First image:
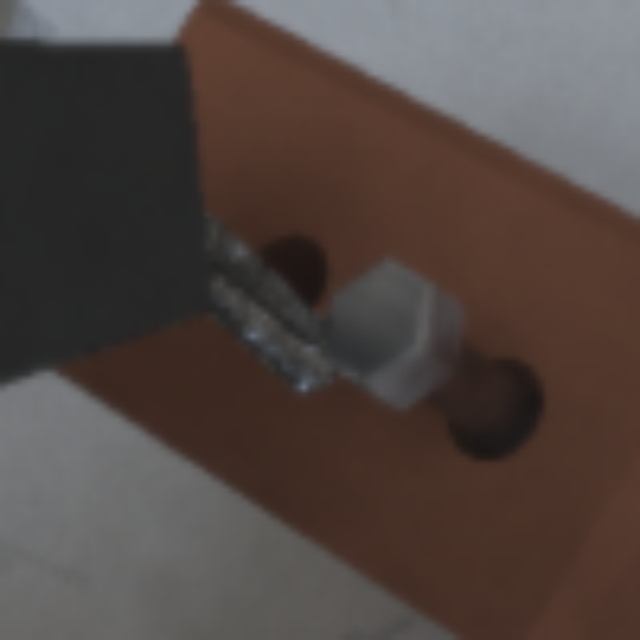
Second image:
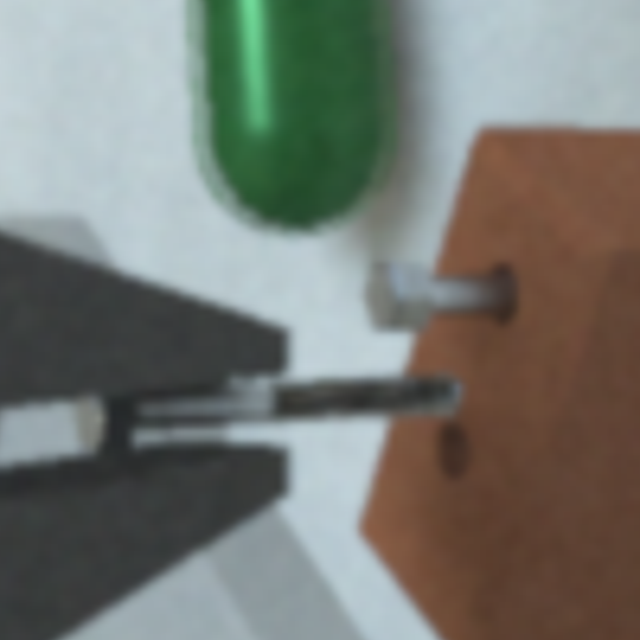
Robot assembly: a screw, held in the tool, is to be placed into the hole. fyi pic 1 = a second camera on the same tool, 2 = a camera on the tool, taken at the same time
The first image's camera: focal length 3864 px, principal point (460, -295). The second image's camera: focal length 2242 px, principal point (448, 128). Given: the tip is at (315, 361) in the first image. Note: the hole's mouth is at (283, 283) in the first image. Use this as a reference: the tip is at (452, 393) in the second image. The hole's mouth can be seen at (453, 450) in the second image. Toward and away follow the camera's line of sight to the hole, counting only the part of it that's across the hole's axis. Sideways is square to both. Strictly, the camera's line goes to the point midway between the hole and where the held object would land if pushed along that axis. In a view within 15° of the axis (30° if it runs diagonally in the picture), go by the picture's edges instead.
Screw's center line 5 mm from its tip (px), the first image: (252, 304)
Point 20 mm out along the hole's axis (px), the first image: (16, 89)
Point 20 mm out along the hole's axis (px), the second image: (200, 468)
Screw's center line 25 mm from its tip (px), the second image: (101, 411)
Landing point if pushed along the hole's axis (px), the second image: (492, 391)
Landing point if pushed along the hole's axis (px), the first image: (356, 390)

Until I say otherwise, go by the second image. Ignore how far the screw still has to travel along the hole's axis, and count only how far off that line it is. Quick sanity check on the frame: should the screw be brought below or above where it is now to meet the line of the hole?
Below

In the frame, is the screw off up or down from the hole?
up

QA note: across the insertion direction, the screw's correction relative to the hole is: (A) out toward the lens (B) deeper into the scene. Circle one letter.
B

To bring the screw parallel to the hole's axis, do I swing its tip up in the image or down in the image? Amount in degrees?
0°

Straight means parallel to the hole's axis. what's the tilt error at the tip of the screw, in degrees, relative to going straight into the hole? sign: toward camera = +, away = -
+6°

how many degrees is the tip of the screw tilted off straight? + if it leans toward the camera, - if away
+6°
